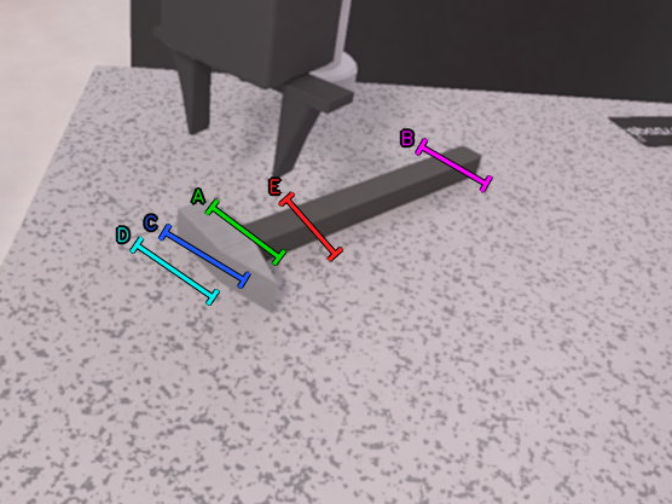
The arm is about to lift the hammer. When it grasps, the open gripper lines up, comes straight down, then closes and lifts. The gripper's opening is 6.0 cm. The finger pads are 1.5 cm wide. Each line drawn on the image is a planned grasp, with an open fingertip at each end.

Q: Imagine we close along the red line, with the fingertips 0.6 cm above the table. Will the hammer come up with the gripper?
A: Yes
